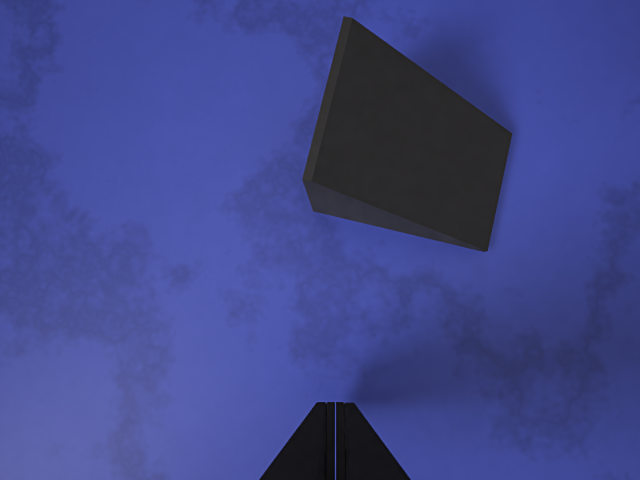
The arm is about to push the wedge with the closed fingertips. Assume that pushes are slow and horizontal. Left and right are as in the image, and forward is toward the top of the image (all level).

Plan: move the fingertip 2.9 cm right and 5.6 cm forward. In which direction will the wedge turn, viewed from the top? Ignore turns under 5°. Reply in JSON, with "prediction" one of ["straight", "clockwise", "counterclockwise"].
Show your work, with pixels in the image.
The push goes from [335, 418] to [438, 216].
In the image, it goes mostly up.
The center of mass is at [392, 154]. Projected to the push's height, it's at [390, 159].
The push's line passes right of the center of mass.
Pushing up, right of the center of mass, turns it counterclockwise.
Answer: {"prediction": "counterclockwise"}
